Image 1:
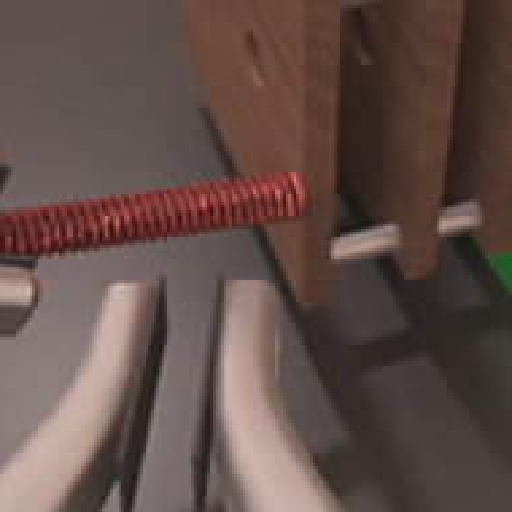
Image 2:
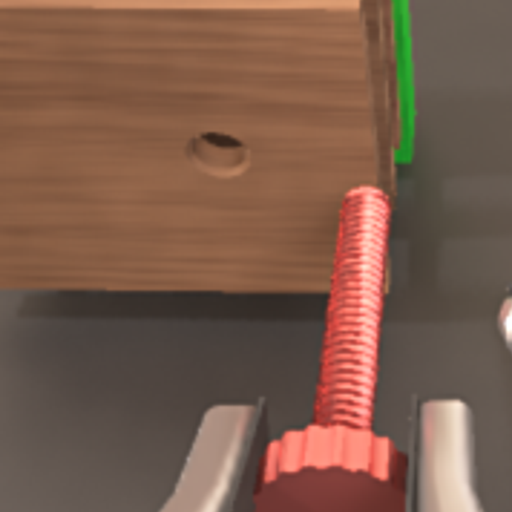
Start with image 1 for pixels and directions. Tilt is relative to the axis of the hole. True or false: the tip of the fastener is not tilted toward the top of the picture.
True
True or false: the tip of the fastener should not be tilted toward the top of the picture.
False
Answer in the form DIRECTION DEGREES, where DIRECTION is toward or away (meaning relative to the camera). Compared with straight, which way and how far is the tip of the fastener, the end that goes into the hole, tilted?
away 7
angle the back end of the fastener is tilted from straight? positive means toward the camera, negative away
+7°
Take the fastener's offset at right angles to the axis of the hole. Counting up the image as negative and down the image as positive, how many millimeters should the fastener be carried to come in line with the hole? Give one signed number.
-22.6 mm
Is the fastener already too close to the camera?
Yes
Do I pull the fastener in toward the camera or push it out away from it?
Push it out away from the camera, 9.3 mm.
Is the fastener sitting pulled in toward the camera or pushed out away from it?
Pulled in toward the camera, 9.3 mm.
